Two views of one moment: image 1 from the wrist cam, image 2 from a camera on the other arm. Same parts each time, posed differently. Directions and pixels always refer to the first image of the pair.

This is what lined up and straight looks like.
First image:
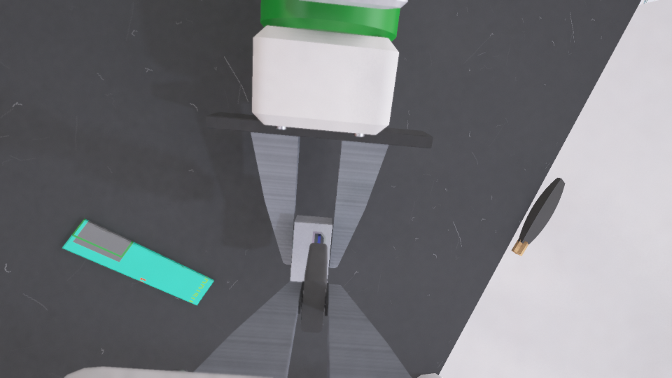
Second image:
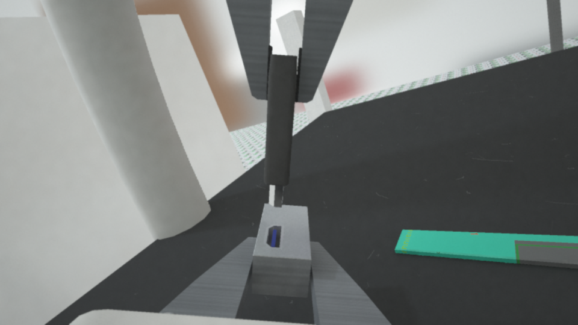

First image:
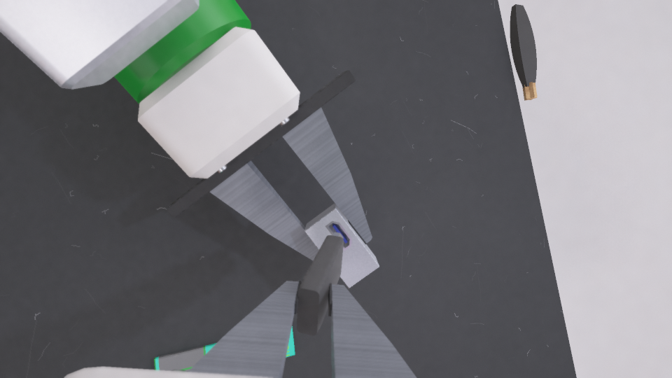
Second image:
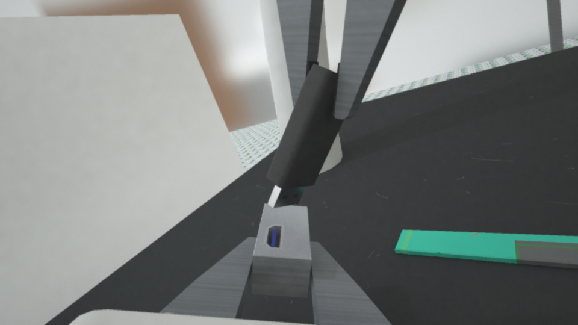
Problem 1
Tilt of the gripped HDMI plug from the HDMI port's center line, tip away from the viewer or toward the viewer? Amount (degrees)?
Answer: toward, 9.3°
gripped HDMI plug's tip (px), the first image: (338, 245)
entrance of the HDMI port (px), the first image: (340, 234)
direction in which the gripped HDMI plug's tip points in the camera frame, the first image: [0.22, -0.32, 0.92]
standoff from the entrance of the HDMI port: 13.6 mm

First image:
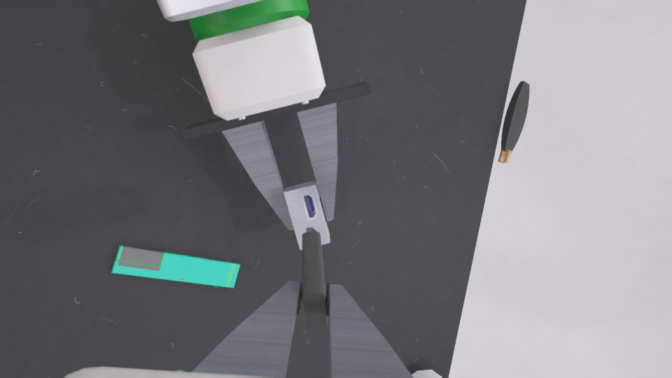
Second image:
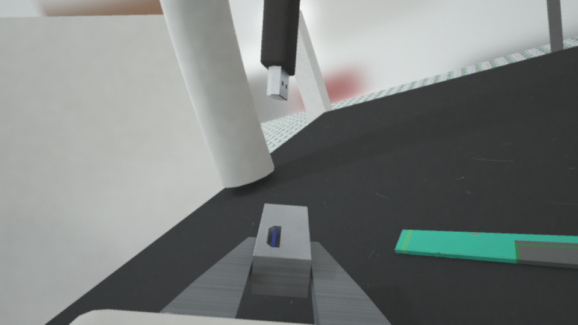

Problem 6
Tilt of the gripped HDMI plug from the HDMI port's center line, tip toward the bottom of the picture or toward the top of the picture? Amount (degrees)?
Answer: up, 12.2°
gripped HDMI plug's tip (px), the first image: (312, 239)
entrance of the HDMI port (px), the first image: (310, 206)
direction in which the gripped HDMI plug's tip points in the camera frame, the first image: [-0.09, -0.39, 0.91]
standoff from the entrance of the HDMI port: 50.2 mm

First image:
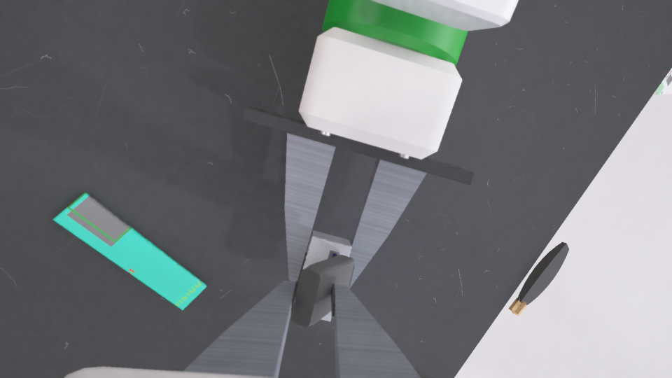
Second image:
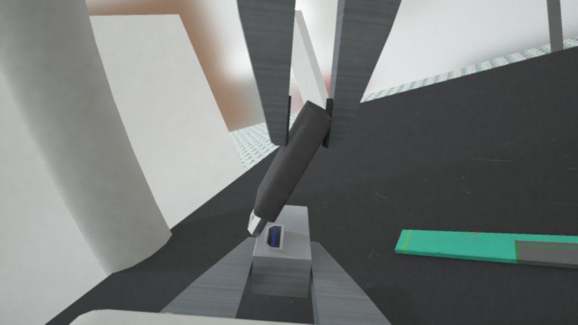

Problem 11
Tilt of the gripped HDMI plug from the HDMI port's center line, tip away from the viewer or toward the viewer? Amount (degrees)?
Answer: away, 12.6°
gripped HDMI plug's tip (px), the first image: (348, 274)
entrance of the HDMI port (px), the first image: (332, 268)
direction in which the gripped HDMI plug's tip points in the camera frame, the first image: [0.34, 0.08, 0.94]
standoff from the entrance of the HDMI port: 4.4 mm

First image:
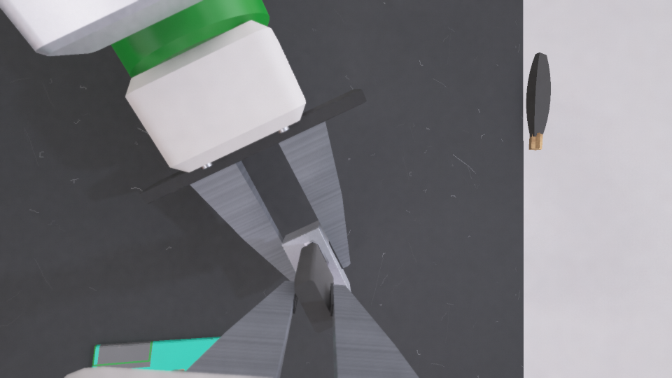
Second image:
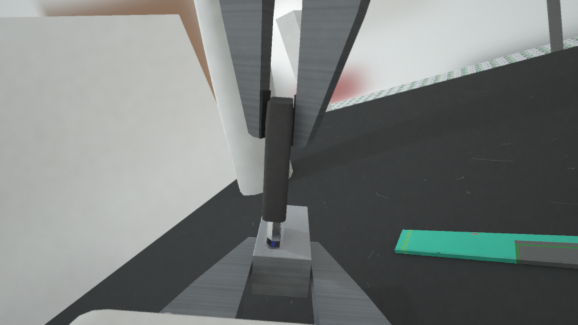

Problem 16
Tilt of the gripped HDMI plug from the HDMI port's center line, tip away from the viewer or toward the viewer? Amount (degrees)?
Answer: 0.0°
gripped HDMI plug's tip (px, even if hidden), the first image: (317, 257)
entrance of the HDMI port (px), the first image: (317, 255)
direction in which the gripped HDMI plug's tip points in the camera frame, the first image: [-0.03, -0.15, 0.99]
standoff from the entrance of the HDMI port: 2.2 mm

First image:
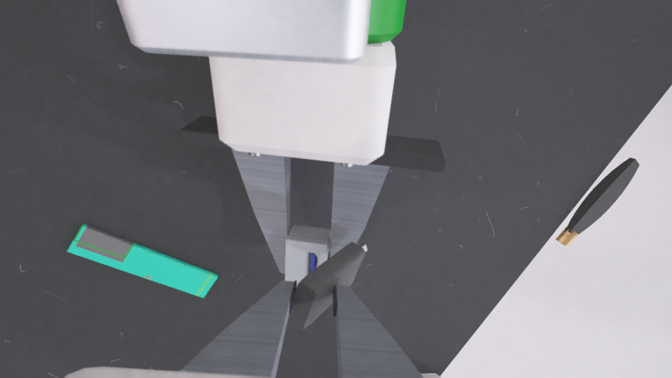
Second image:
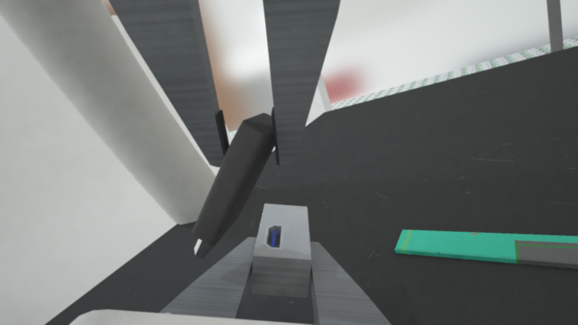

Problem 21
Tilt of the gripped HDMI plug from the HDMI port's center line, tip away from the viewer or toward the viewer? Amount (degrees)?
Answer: away, 2.4°
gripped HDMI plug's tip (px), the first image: (360, 255)
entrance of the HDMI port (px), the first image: (312, 265)
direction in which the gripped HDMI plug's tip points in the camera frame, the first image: [0.49, -0.20, 0.85]
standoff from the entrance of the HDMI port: 1.0 mm
